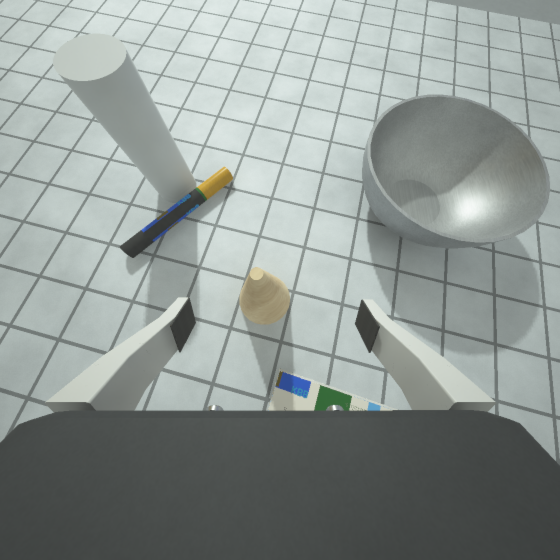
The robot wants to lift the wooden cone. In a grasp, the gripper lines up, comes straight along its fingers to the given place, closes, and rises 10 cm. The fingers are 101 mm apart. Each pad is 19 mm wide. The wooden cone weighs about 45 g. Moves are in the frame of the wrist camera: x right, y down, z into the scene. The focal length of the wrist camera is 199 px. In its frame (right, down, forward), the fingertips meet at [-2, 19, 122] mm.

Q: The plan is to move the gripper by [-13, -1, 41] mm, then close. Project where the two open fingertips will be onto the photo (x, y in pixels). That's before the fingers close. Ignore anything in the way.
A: [198, 301] and [322, 302]

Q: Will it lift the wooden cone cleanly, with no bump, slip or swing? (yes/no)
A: yes

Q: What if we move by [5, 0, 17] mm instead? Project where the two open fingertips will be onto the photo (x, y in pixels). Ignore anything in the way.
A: [211, 306] and [355, 307]

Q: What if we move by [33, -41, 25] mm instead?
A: [252, 250] and [388, 252]

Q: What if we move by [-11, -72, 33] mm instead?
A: [197, 210] and [327, 212]

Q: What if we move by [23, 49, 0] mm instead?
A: [230, 390] and [394, 390]

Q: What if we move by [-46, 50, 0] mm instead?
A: [117, 392] and [283, 392]

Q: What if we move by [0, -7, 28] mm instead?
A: [209, 295] and [343, 297]

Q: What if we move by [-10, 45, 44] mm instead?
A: [203, 356] and [325, 356]

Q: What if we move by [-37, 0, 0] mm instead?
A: [132, 310] and [297, 311]
